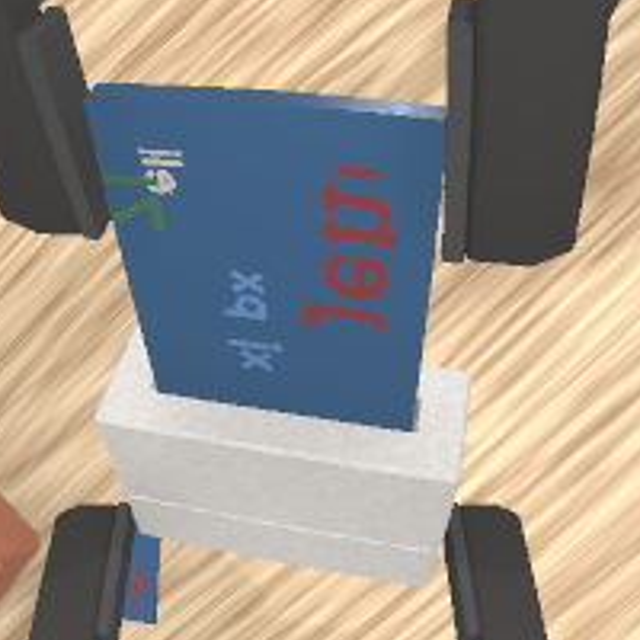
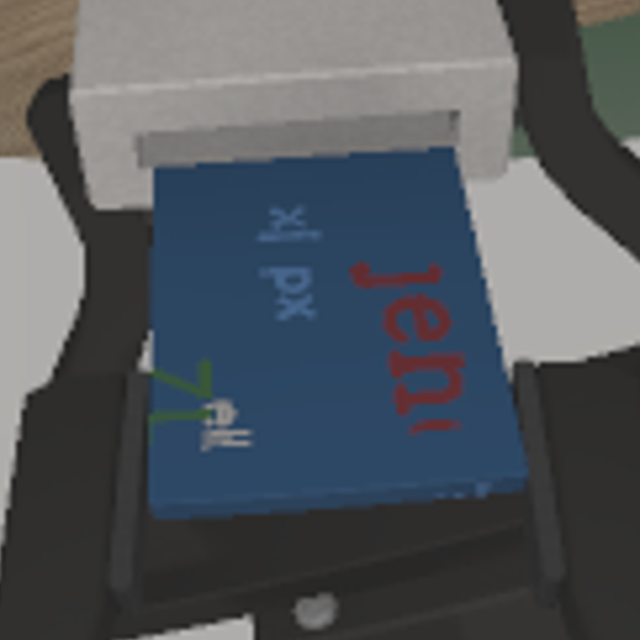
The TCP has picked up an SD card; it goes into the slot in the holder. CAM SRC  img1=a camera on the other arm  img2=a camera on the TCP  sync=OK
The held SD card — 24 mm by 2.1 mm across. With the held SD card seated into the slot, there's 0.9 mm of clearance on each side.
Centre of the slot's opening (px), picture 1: [284, 393]
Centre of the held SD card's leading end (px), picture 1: [283, 404]
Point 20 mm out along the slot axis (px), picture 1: [273, 231]
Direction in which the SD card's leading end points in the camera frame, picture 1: [0.04, 0.63, 0.77]
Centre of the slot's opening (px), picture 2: [297, 139]
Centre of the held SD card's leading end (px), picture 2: [305, 164]
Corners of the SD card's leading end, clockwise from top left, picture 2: [154, 165], [454, 144], [453, 164], [156, 184]
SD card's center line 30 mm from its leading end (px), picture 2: [337, 474]
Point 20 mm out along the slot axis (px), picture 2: [320, 330]
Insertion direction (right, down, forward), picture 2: [-0.10, -0.68, 0.73]
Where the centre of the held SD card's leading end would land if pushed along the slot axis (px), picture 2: [304, 157]
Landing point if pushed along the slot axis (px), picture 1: [284, 410]
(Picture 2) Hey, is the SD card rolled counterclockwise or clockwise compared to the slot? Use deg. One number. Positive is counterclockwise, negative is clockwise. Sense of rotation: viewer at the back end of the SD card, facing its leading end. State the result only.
0
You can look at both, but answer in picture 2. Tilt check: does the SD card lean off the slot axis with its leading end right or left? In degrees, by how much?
Right, 1°
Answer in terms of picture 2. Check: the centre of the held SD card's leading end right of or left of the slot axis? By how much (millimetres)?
Right, 0.3 mm
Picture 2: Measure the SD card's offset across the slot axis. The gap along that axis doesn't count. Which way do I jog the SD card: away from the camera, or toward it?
toward
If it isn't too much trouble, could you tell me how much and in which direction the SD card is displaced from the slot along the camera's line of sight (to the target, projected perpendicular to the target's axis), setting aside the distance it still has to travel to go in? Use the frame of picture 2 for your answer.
2.0 mm away from the camera
